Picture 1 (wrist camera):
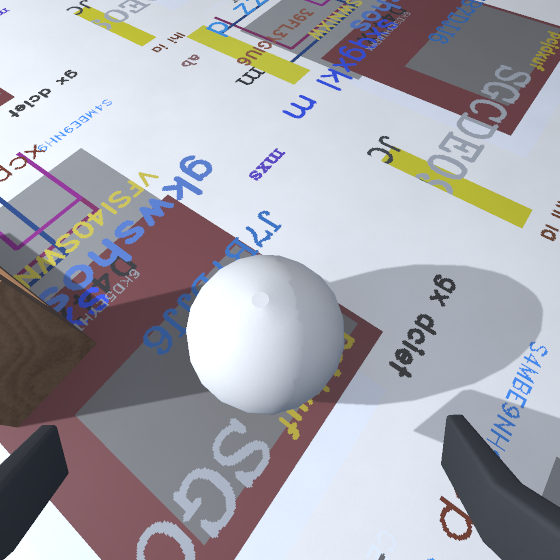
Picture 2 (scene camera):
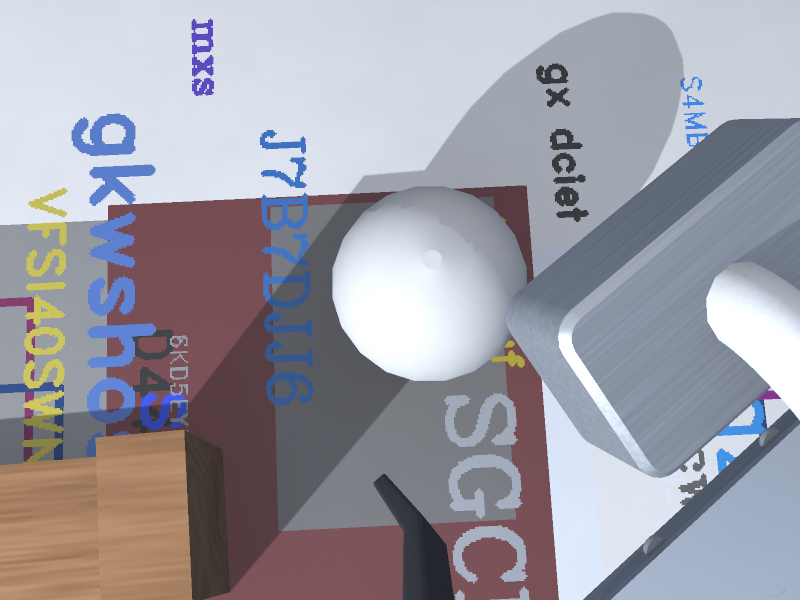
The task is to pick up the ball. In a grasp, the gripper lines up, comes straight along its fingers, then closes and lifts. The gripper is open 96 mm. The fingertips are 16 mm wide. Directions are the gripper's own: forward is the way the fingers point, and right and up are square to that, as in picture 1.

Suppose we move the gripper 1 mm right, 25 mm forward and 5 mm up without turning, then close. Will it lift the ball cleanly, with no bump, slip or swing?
No

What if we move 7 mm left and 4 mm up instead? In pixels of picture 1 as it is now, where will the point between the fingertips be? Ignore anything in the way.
(222, 432)

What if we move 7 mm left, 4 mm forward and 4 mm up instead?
(225, 422)

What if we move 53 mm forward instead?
(262, 346)

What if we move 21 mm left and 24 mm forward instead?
(192, 391)

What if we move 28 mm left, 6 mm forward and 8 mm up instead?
(145, 406)

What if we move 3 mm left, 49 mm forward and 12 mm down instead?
(256, 380)

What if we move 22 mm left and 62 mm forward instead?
(209, 338)
